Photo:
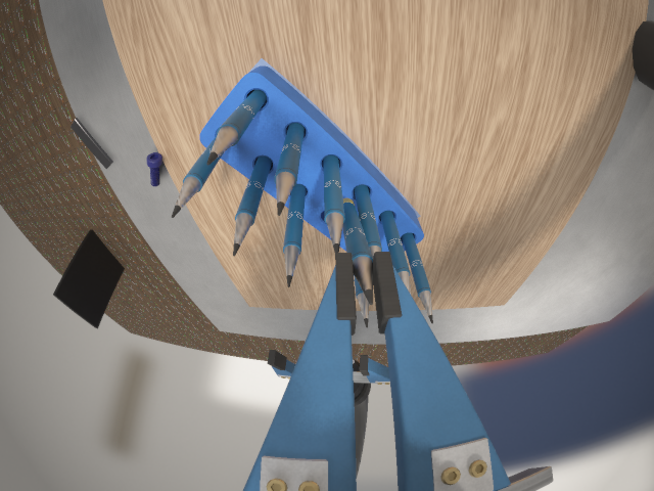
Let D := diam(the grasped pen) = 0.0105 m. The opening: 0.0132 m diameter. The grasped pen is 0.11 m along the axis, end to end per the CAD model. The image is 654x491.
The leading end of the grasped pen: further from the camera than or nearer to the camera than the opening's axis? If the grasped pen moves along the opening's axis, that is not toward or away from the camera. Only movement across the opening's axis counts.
nearer
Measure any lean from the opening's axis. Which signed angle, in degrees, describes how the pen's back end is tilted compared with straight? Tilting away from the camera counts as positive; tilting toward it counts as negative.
-20°
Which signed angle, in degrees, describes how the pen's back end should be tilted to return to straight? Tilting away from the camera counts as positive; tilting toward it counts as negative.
+20°
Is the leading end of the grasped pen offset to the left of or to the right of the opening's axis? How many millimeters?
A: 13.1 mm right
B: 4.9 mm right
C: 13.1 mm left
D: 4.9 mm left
A
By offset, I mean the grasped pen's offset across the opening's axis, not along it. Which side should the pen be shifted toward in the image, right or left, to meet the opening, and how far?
Left, 13.1 mm
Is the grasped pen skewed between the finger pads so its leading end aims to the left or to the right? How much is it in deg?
left, 1 deg
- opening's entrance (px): (329, 217)
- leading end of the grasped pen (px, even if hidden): (346, 204)
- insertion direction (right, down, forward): [-0.02, -0.71, 0.70]
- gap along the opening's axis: 13.1 mm
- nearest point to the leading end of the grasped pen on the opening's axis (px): (329, 228)
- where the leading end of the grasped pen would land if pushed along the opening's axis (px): (345, 194)
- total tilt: 20 deg
